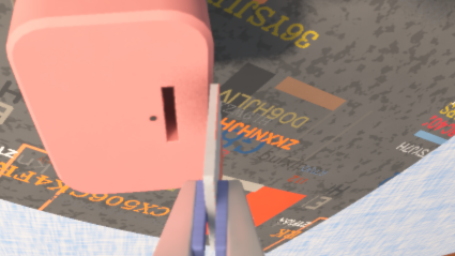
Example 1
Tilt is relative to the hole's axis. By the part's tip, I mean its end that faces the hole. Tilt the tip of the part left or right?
Left
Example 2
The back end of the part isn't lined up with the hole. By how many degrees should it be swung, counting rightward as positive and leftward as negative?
+9°
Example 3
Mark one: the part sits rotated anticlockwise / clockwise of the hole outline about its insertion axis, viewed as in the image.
anticlockwise
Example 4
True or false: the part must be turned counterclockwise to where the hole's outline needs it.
False
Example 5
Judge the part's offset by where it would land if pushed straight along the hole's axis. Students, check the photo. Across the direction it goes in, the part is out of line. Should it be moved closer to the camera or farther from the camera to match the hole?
Farther
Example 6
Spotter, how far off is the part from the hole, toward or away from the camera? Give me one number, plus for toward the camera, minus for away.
+2.3 mm
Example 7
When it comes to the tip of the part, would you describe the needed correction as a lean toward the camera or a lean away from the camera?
Toward
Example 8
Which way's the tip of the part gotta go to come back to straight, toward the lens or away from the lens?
Toward
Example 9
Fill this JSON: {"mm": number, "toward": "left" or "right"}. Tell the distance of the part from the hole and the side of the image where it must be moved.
{"mm": 11.6, "toward": "left"}
